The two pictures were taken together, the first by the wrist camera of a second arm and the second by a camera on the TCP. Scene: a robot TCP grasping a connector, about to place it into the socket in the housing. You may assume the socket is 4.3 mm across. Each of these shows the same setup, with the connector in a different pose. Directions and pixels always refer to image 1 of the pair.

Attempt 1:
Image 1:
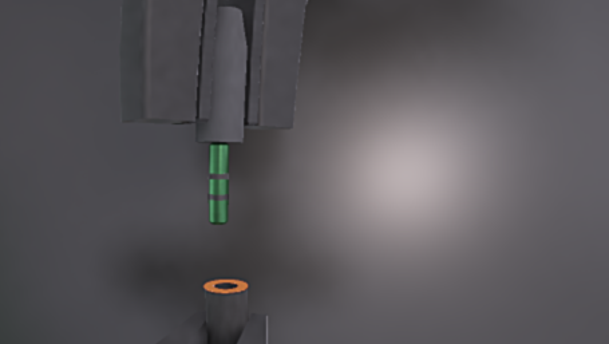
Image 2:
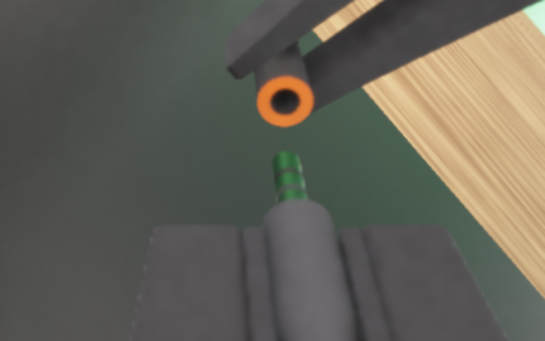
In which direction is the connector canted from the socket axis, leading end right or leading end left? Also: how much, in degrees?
0 degrees
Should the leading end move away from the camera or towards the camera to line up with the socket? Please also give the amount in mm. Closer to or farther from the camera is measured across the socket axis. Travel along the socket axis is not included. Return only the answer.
towards, 2.7 mm
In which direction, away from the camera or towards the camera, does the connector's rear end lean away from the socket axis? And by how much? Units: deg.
0 degrees
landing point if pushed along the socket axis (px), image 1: (219, 281)
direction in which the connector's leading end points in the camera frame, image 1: [-0.03, 0.99, 0.13]
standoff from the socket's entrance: 10.4 mm

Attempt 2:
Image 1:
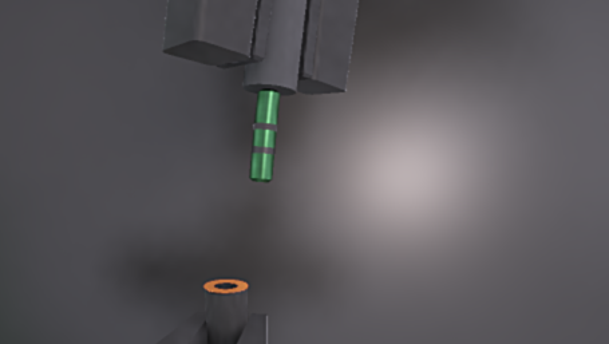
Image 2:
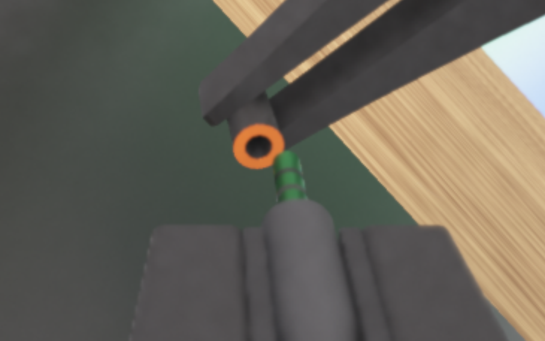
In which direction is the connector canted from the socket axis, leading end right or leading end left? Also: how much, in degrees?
left, 4 degrees
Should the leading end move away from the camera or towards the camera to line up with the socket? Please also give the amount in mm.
away, 7.3 mm
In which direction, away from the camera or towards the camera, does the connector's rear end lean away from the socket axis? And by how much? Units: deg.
away, 3 degrees
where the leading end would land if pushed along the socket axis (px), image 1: (260, 299)
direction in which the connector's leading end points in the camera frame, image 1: [-0.09, 0.99, 0.06]
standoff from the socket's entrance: 18.3 mm

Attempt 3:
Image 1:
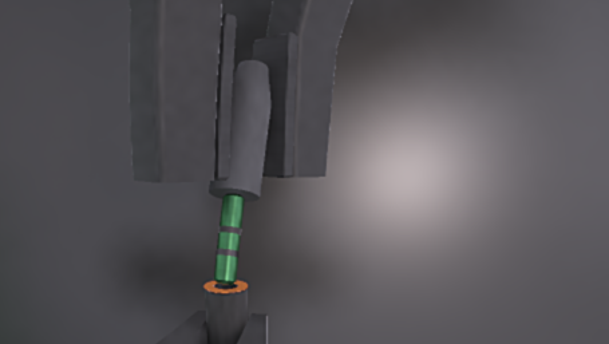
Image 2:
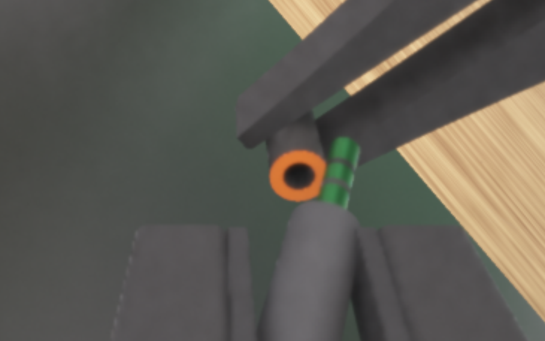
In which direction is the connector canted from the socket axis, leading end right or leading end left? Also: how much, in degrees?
left, 7 degrees
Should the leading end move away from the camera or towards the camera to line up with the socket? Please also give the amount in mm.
away, 8.3 mm
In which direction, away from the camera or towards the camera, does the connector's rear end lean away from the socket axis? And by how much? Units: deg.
away, 19 degrees
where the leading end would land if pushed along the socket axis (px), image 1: (225, 301)
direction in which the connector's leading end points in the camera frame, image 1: [-0.06, 0.97, -0.22]
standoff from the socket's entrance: 2.8 mm

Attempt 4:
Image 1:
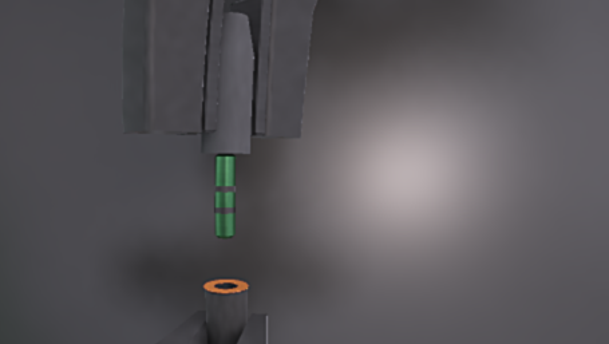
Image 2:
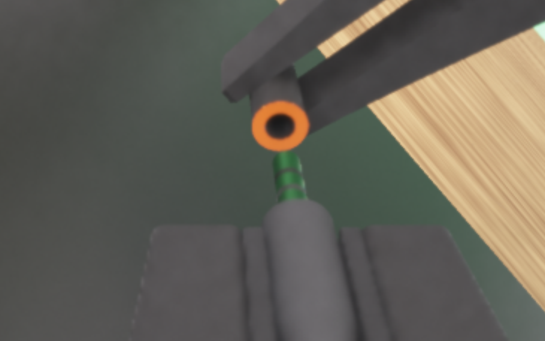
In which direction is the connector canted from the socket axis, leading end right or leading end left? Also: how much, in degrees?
0 degrees
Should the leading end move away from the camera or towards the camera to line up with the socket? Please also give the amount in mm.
0.0 mm
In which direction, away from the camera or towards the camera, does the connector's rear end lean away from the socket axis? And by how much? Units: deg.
0 degrees
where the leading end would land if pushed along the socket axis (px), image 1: (225, 286)
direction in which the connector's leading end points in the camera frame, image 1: [-0.03, 0.99, 0.13]
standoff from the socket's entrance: 8.5 mm
